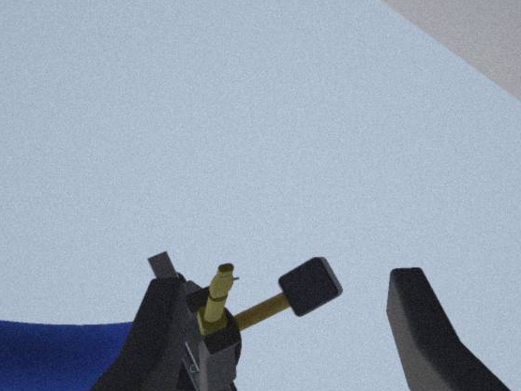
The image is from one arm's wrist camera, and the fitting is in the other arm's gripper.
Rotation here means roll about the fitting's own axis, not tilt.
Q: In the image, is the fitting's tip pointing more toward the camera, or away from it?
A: Toward
